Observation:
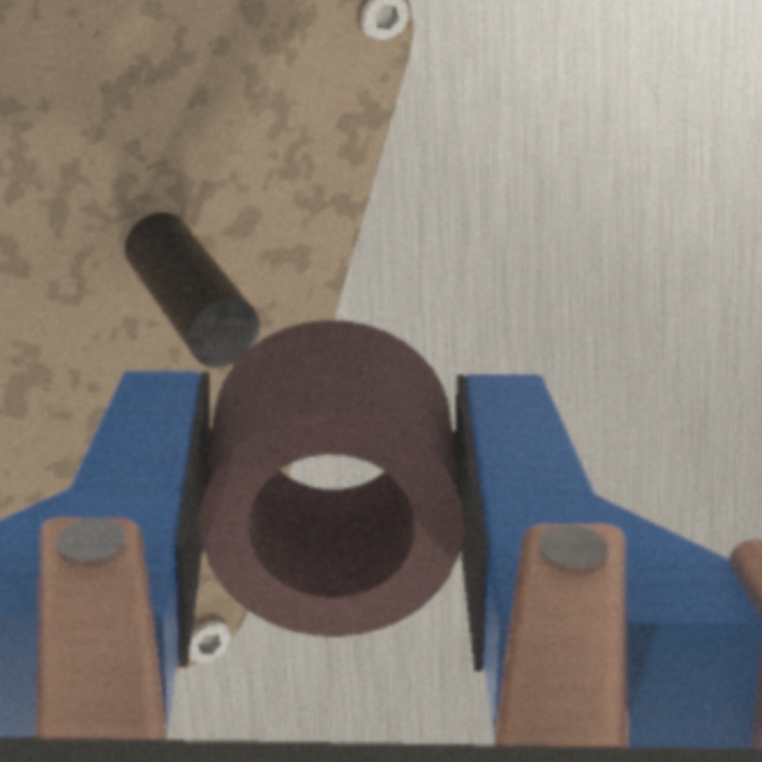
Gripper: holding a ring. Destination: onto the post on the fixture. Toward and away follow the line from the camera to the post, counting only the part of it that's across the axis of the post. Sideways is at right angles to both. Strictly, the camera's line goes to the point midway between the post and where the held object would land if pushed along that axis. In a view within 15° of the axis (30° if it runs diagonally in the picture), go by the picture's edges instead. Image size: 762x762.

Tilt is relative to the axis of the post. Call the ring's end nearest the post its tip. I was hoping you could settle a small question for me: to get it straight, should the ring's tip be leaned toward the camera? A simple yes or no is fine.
Yes
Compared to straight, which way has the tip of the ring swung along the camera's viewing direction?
Away from the camera
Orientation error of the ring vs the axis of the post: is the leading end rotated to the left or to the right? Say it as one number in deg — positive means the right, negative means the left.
20
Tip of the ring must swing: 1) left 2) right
1
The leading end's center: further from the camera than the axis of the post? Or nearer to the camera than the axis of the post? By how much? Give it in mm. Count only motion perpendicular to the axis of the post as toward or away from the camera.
nearer, 0.1 mm
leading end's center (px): (332, 423)
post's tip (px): (229, 339)
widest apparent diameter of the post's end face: 52 px
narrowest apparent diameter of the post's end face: 42 px
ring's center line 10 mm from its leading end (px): (331, 493)
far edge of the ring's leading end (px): (388, 513)
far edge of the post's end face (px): (241, 356)
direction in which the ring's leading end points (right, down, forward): [0.02, -0.31, 0.95]
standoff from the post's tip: 18.9 mm
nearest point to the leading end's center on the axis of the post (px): (307, 444)
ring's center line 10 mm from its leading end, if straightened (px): (383, 488)
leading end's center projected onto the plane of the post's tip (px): (251, 321)
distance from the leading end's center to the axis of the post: 2.7 mm
